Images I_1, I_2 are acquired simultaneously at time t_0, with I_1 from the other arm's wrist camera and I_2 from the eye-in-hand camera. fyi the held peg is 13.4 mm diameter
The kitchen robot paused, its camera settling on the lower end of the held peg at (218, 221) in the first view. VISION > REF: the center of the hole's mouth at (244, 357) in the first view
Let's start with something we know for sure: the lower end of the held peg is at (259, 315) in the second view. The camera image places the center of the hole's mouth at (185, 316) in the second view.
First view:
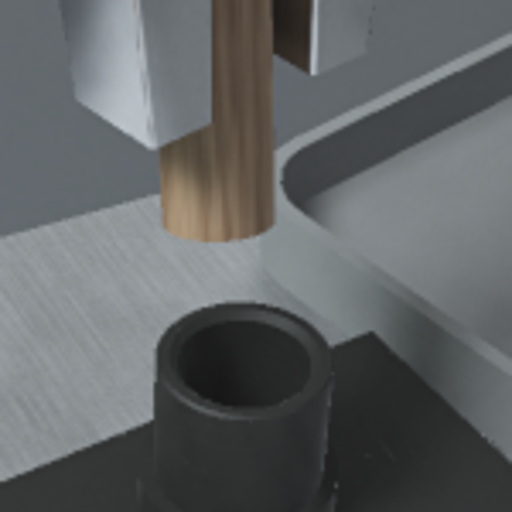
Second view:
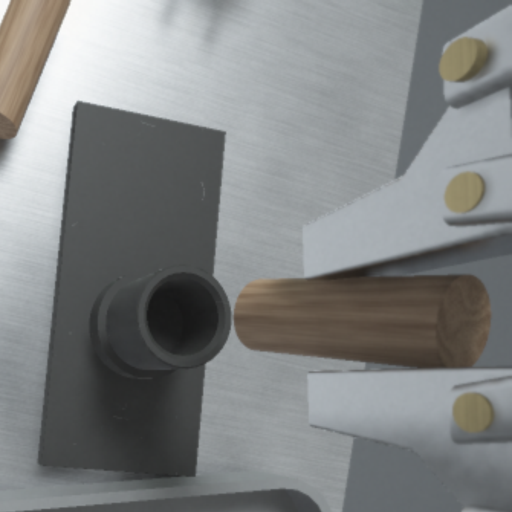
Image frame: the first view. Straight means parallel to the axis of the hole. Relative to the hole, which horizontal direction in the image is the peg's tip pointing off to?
Right
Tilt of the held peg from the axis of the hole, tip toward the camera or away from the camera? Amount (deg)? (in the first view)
Toward, 16°
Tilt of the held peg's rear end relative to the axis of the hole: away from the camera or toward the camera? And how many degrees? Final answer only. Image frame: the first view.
Away, 16°
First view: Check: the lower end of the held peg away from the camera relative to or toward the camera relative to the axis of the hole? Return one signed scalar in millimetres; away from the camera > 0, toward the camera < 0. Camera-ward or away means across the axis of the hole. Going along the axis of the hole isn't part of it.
6.3
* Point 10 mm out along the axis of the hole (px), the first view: (248, 292)
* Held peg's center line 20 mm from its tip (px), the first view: (213, 52)
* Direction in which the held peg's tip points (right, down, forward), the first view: [0.02, 0.86, 0.51]
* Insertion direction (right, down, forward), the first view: [-0.05, 0.68, 0.73]
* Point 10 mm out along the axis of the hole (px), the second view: (209, 311)
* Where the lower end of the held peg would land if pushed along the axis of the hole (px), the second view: (217, 322)
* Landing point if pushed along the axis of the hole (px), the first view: (214, 322)
